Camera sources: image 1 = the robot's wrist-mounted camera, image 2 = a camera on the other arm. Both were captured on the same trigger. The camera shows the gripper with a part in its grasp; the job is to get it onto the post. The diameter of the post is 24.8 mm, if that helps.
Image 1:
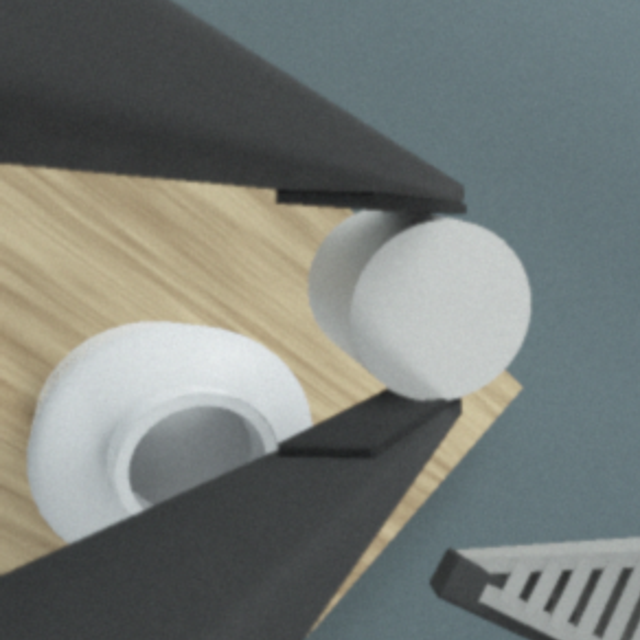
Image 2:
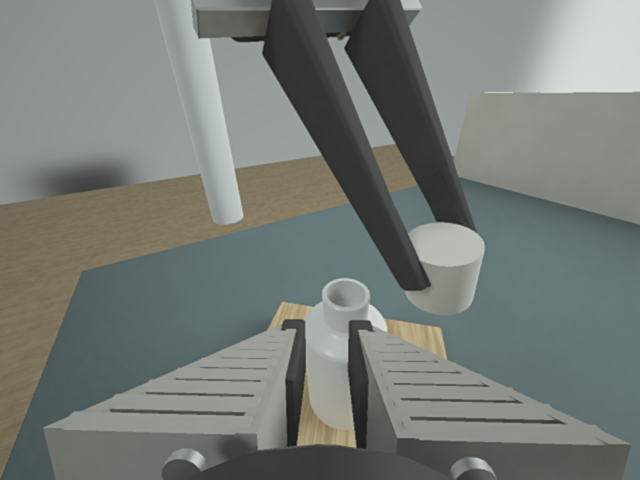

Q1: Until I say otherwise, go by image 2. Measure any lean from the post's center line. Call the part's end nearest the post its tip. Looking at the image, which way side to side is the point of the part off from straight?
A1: Right
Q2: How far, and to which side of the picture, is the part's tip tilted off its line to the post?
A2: 7° to the right
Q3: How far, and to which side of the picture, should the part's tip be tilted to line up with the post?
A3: 7° to the left
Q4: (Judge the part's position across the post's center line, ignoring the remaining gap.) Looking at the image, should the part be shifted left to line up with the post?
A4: Yes
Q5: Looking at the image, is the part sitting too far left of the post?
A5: No
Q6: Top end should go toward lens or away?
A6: away
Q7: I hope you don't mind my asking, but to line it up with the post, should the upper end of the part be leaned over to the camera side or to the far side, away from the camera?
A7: Far side
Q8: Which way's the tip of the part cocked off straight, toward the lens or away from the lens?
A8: Away
